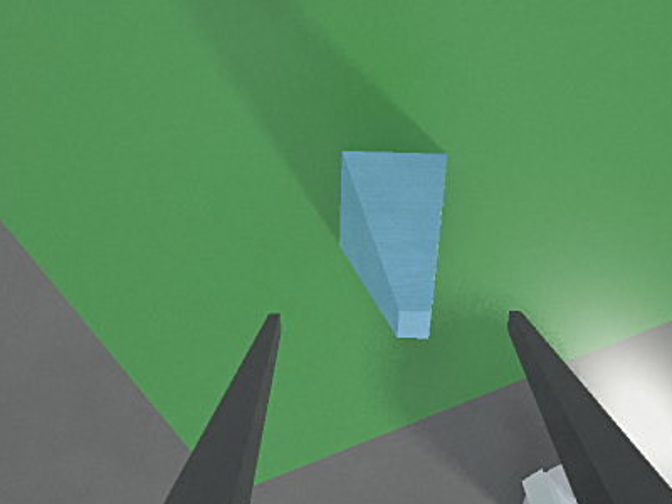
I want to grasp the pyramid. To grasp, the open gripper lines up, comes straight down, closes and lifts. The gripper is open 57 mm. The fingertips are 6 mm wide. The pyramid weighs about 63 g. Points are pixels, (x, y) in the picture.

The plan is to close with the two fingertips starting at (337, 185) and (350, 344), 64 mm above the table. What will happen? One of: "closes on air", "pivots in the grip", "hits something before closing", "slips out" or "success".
closes on air
